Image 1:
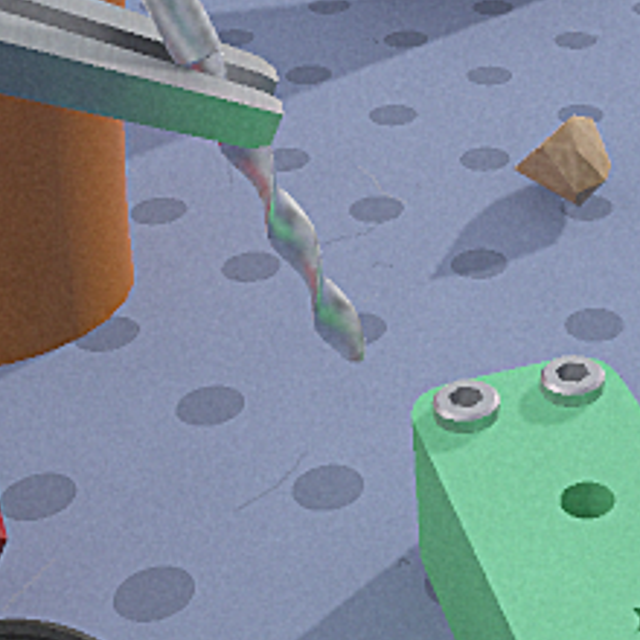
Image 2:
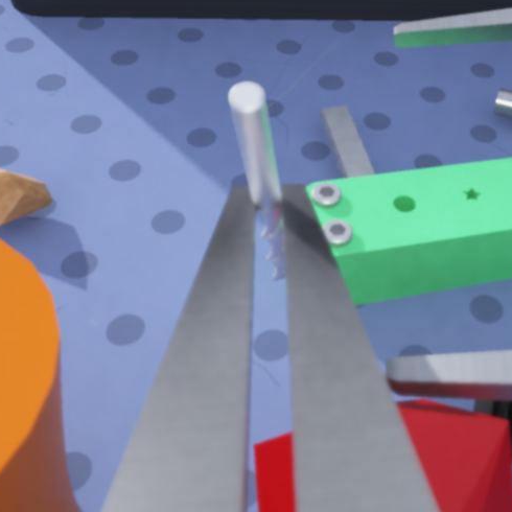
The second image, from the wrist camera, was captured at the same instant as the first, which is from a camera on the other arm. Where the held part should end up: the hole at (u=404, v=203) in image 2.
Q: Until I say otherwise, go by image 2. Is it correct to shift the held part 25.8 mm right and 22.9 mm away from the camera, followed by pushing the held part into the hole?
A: No. Swing the held part's top 19 deg away from the camera, pivoting on its bottom. Then make that move, and push it straight in.
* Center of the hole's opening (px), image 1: (587, 500)
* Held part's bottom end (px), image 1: (353, 354)
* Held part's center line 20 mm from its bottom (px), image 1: (276, 204)
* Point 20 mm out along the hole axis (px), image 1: (589, 331)
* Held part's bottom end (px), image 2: (281, 273)
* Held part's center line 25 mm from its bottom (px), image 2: (272, 226)
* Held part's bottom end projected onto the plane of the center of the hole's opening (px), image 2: (281, 275)
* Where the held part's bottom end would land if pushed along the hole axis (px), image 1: (353, 359)

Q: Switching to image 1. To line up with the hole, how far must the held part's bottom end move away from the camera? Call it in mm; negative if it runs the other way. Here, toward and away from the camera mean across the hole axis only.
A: -25.6

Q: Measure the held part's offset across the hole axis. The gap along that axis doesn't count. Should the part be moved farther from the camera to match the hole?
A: No

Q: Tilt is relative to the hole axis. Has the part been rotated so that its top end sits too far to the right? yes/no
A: no
